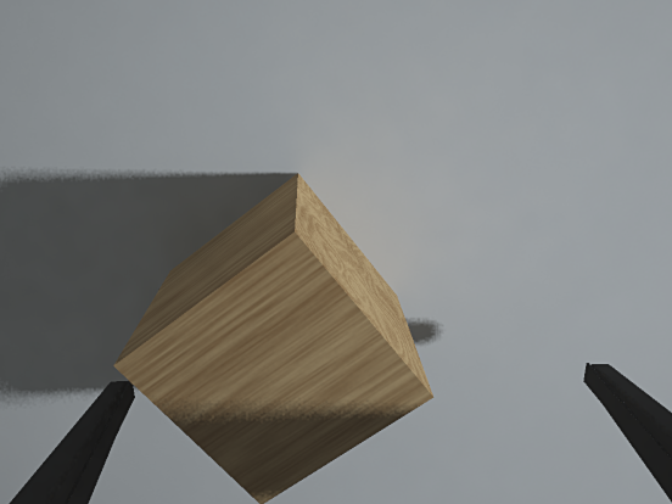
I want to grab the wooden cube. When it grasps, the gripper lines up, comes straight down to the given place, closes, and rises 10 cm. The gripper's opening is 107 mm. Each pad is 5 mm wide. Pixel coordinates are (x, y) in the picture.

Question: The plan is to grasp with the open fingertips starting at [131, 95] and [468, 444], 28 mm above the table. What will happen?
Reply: It's held firmly, and lifts cleanly.
